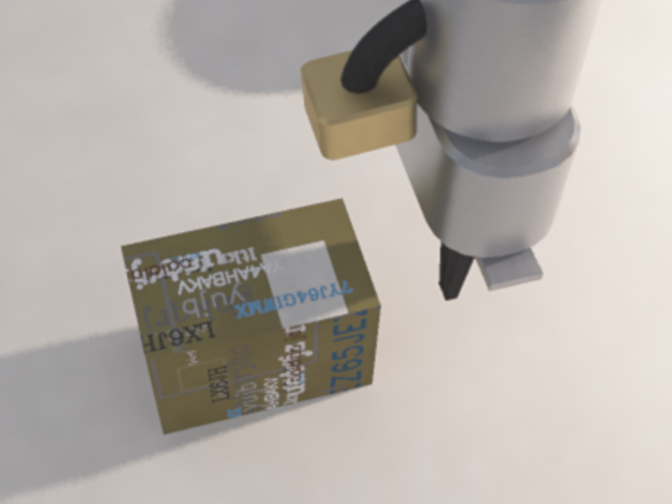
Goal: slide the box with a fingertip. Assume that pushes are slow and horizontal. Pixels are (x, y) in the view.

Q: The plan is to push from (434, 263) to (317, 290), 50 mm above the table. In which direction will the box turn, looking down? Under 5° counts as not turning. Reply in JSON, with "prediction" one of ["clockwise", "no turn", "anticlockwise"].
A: {"prediction": "no turn"}
